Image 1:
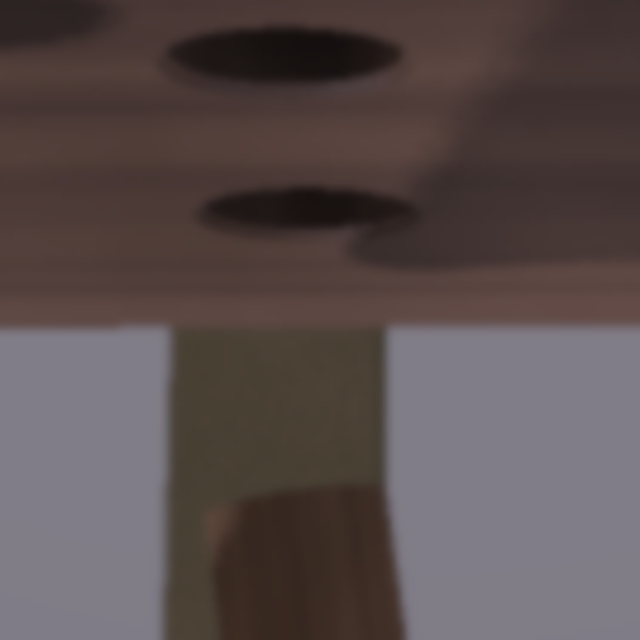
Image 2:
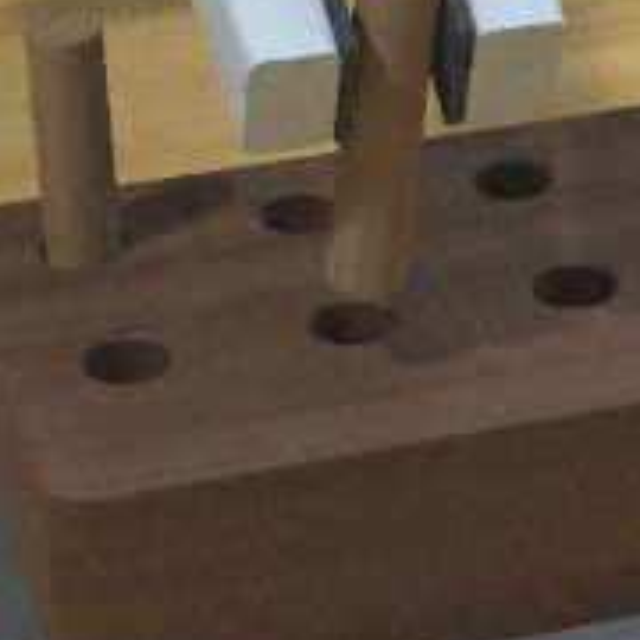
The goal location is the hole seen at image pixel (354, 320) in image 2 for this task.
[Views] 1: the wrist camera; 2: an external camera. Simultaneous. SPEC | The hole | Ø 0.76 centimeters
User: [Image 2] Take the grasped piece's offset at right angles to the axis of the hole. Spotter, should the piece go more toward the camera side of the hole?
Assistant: No
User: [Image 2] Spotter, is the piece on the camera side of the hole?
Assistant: Yes
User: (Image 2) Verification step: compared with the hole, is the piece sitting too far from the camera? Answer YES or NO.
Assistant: NO
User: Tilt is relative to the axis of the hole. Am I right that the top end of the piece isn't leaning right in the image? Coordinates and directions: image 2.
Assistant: No
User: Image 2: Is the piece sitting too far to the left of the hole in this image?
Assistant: No
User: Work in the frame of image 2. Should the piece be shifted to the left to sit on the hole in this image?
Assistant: Yes
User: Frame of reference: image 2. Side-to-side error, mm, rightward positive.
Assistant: 1.1 mm
